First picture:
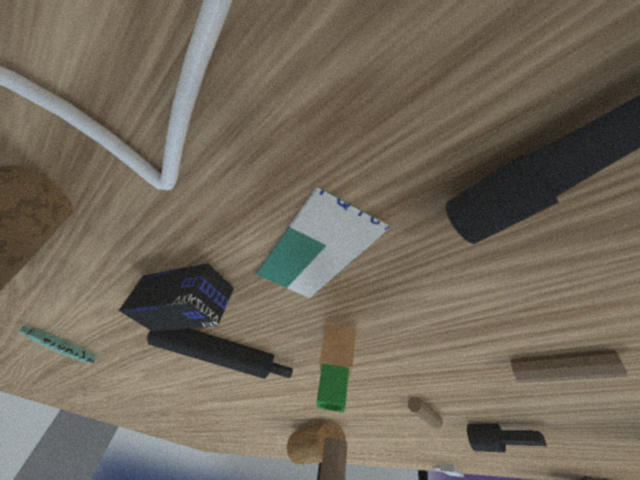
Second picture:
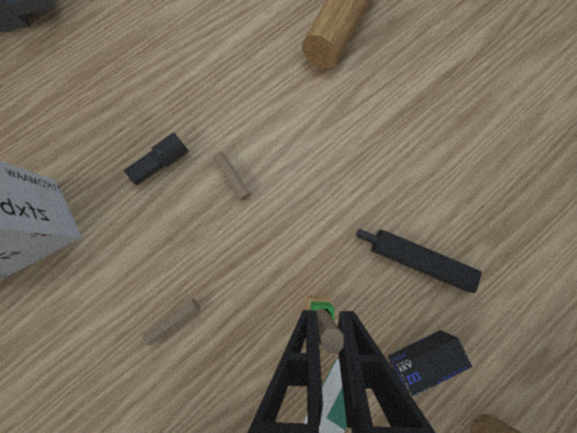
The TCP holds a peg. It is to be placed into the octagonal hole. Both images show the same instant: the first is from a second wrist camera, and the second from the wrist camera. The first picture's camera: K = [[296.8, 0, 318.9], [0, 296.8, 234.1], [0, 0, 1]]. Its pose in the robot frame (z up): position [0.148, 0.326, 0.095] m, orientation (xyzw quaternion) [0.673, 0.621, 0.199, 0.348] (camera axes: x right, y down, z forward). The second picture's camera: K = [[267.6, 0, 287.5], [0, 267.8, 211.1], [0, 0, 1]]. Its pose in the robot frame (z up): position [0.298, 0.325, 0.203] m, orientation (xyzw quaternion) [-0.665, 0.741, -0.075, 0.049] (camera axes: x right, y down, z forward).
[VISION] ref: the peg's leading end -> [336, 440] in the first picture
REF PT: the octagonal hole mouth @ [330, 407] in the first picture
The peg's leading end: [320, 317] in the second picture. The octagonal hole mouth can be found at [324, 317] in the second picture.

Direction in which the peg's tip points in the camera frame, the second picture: [-0.01, 0.15, 0.99]
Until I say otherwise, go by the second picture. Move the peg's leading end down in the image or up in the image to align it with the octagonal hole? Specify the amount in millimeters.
1.6 mm down
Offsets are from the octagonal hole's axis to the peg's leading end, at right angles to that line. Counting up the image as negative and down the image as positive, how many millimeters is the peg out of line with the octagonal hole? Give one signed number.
-1.6 mm
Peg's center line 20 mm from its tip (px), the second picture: [327, 330]
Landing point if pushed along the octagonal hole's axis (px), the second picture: [317, 313]
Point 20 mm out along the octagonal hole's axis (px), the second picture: [331, 327]
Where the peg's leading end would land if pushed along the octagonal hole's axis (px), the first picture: [339, 410]
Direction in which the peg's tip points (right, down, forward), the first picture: [0.15, -0.70, 0.70]
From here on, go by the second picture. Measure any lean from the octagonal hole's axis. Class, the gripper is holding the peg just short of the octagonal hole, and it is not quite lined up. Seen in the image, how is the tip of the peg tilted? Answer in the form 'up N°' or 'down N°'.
up 2°
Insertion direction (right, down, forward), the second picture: [-0.03, 0.18, 0.98]
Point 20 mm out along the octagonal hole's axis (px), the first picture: [321, 476]
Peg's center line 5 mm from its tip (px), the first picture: [334, 458]
